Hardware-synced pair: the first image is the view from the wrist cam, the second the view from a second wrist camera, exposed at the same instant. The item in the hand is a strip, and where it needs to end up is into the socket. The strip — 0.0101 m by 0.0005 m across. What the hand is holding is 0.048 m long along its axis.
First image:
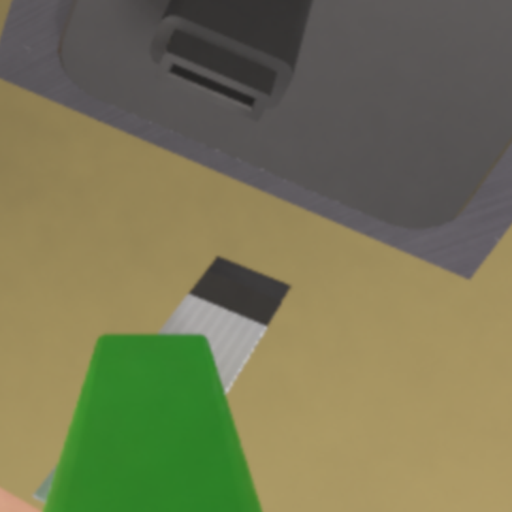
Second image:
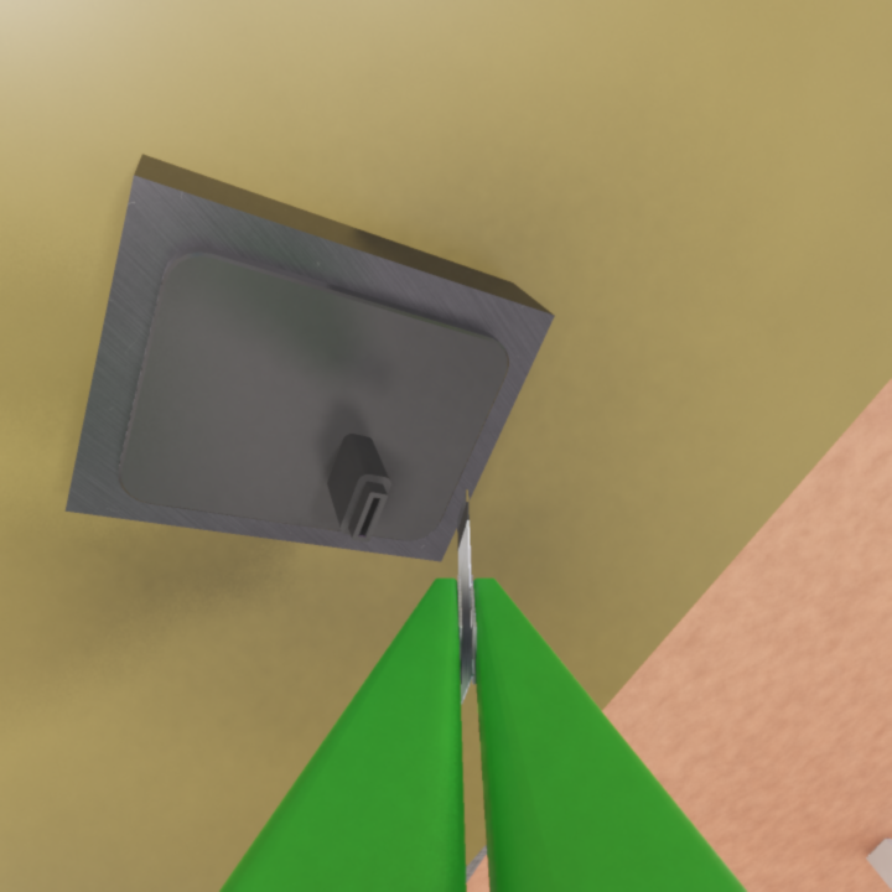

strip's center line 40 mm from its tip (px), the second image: [466, 650]
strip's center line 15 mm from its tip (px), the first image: [211, 332]
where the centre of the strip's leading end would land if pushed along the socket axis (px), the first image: [268, 213]
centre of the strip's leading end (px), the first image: [253, 272]
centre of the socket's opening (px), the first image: [211, 86]
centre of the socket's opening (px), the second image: [369, 517]
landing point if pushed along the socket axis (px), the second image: [449, 481]
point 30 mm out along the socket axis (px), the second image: [399, 599]
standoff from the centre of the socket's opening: 10.6 mm
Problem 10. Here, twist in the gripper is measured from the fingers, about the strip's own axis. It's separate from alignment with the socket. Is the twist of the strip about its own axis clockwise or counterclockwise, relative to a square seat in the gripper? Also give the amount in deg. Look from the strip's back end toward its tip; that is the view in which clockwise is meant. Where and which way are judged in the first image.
clockwise, 11.5°
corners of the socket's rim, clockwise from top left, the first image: [172, 64], [255, 100], [251, 108], [168, 73]
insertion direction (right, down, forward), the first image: [0.25, -0.53, 0.81]
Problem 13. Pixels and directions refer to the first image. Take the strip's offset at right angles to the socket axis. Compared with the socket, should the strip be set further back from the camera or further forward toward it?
Further forward
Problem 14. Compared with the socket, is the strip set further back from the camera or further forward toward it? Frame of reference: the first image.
Further back
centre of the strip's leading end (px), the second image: [462, 505]
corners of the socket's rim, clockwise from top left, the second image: [374, 498], [380, 499], [365, 536], [359, 535]
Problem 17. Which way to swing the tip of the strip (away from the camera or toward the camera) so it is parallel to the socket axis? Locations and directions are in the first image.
toward
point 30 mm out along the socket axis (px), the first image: [151, 260]
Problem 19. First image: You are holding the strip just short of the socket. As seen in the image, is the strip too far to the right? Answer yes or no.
Yes
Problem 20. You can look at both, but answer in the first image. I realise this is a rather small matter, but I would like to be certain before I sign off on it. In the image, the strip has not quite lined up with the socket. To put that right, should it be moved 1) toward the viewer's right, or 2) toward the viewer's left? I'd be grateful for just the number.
2
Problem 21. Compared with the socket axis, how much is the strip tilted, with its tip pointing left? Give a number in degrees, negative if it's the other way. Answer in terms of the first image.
-12.1
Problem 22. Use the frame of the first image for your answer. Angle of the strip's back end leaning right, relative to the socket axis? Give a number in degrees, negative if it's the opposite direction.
-12.1
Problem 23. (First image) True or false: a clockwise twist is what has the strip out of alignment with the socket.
False
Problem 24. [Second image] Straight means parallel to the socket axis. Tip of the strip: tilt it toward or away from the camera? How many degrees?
Away, 2.3°
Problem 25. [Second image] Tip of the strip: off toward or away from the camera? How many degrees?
Toward, 2.3°
